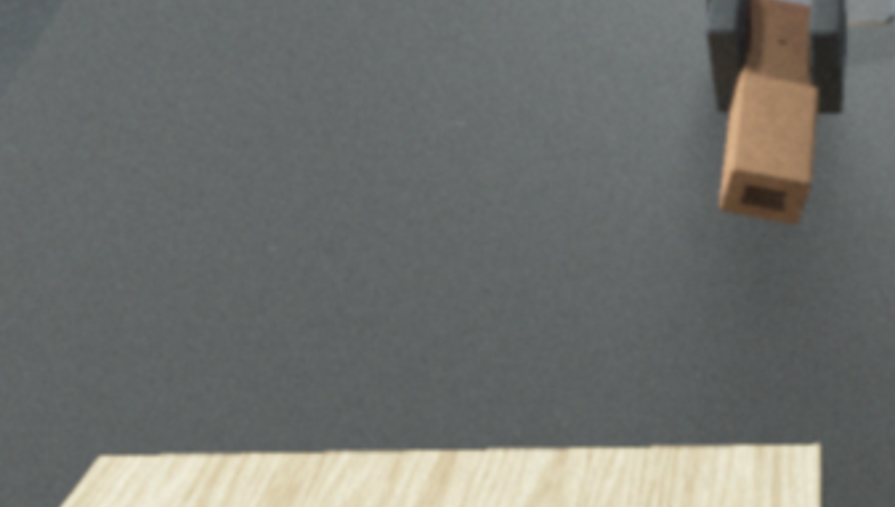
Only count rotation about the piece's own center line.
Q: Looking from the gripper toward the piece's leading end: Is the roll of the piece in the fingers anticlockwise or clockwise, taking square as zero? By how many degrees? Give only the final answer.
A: 16° anticlockwise

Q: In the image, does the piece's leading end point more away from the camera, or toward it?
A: toward
